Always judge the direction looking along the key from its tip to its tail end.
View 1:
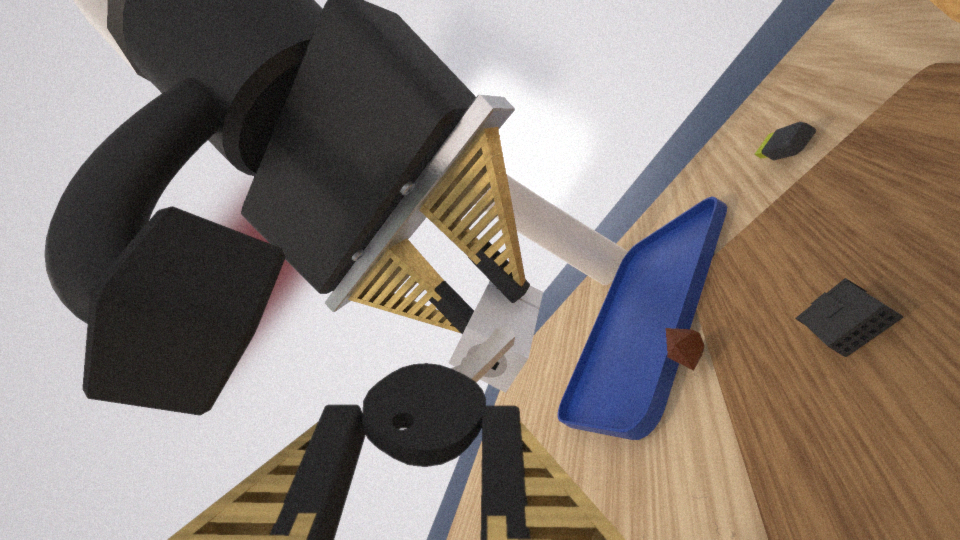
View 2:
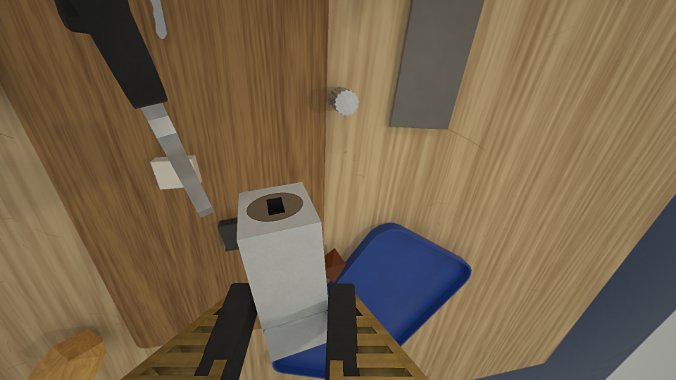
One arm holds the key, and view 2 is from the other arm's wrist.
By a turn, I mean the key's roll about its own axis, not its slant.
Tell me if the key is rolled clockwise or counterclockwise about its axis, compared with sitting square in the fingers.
counterclockwise
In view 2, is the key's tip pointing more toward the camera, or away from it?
away
